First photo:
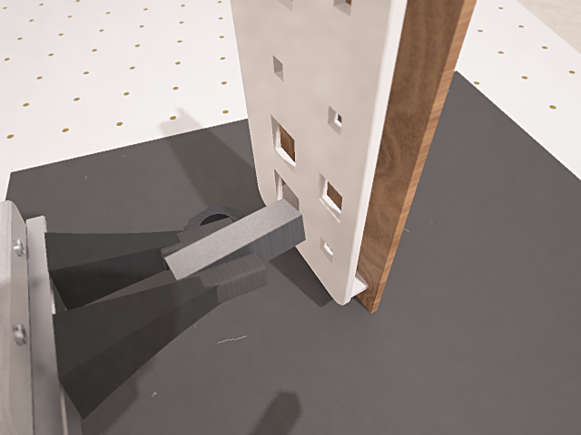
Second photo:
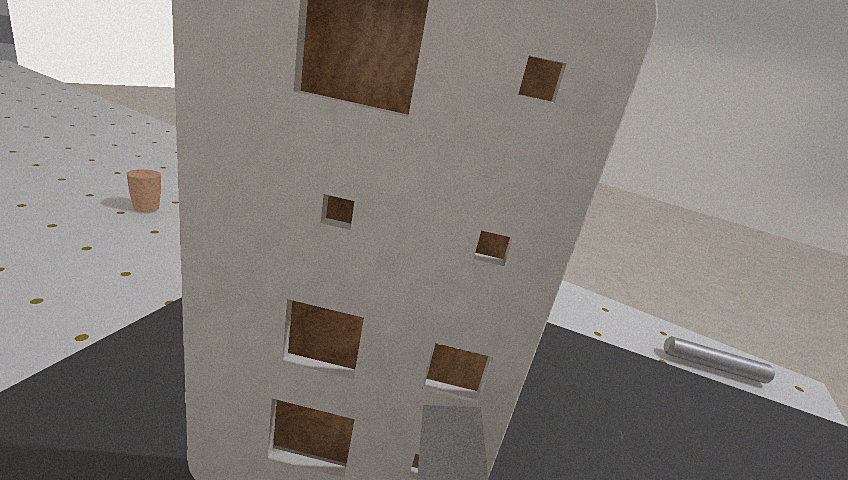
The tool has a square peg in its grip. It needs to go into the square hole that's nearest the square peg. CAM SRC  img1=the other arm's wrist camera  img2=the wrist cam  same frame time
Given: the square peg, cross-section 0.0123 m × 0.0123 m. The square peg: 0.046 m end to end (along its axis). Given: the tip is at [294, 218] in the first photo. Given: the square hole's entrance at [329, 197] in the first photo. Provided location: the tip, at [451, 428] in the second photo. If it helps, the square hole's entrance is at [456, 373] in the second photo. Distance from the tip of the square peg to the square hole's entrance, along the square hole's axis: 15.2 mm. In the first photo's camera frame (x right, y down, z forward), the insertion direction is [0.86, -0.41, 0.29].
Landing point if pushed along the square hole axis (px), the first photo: [329, 202]

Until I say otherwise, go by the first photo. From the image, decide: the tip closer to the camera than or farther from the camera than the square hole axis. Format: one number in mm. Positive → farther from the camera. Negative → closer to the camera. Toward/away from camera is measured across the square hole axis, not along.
1.7
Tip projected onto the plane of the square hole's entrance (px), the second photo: [455, 380]
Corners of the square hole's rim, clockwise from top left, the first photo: [319, 173], [341, 197], [339, 221], [319, 198]
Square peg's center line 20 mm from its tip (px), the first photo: [246, 244]
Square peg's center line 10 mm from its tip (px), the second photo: [451, 468]

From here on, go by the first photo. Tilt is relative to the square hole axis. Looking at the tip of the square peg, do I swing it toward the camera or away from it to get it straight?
Toward
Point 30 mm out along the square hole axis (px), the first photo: [257, 232]

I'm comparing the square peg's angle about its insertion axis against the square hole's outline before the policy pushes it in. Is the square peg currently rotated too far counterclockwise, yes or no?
Yes.

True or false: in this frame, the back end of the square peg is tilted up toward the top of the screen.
False

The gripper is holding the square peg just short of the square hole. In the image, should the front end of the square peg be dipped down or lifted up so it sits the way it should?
down
